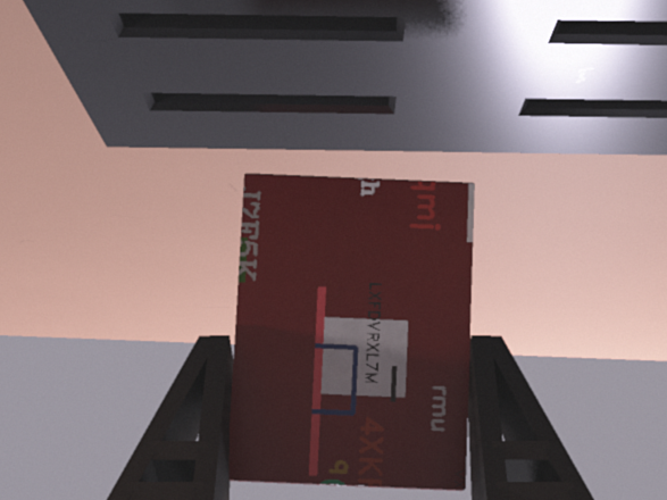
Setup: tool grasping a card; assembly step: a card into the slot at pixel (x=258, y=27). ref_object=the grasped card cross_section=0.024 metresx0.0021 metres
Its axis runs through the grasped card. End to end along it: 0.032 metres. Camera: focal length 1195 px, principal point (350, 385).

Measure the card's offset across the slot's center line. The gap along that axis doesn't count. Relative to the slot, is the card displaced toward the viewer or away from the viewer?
Away from the viewer
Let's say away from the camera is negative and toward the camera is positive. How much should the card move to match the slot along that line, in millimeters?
+15.5 mm
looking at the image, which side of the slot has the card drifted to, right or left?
right
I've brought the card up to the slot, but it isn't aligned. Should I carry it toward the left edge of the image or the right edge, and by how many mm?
The left edge, 10.2 mm
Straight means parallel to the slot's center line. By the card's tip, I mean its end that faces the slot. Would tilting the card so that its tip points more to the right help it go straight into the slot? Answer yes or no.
no
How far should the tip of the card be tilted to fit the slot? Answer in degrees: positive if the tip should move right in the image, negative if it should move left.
-2°
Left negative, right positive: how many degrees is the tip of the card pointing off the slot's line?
2°
